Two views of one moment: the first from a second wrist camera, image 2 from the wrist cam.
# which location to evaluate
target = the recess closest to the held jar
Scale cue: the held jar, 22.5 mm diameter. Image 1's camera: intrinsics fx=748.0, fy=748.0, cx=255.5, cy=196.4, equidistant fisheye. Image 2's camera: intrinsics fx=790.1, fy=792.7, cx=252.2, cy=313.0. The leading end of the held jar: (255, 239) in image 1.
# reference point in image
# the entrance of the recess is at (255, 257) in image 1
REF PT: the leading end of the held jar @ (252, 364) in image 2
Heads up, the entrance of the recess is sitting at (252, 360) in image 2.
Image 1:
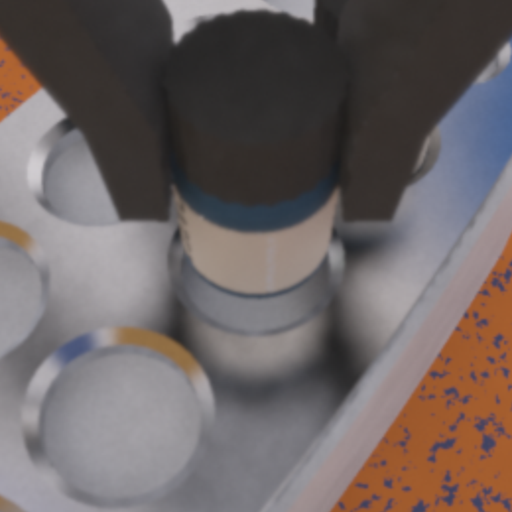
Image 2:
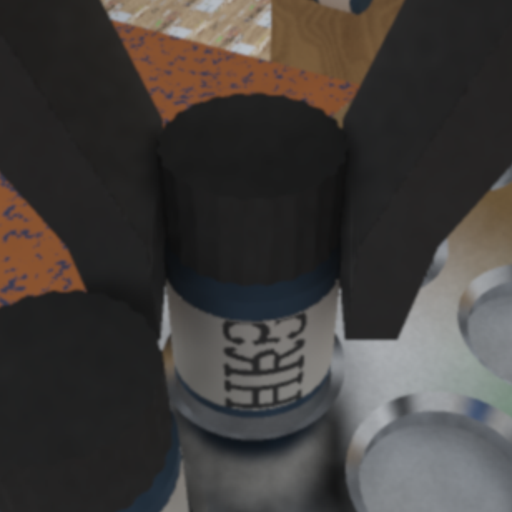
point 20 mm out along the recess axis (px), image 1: (255, 176)
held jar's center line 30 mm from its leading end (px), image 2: (252, 195)
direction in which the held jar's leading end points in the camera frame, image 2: [0.00, 0.71, 0.71]
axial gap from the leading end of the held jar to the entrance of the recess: 1.8 mm
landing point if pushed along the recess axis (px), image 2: (252, 372)
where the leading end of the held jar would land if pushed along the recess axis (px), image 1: (255, 245)
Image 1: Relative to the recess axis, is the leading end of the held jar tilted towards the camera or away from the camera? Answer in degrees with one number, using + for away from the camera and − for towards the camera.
3.2
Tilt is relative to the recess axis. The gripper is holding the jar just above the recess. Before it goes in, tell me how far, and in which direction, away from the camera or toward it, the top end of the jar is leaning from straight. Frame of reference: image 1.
3.2 degrees, toward the camera
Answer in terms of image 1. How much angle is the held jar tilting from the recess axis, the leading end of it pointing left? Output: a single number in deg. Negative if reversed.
0.0
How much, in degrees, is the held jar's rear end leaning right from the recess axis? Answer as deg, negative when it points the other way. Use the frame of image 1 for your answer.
0.0
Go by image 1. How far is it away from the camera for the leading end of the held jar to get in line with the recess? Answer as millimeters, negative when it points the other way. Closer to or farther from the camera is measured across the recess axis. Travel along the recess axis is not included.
-2.1
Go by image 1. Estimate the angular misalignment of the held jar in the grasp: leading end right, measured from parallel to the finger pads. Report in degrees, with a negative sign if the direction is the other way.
0.0
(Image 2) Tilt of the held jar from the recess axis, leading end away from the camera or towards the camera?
towards
